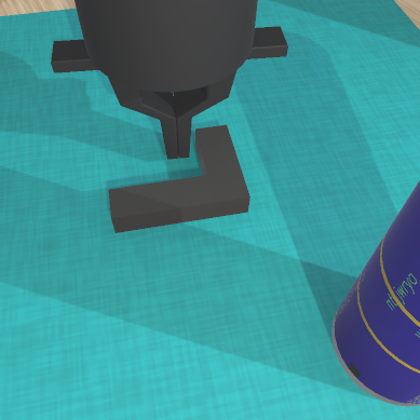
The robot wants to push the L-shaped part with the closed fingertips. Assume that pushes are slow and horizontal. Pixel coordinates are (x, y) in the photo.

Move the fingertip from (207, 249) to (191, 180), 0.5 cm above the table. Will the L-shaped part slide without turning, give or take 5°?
Yes.
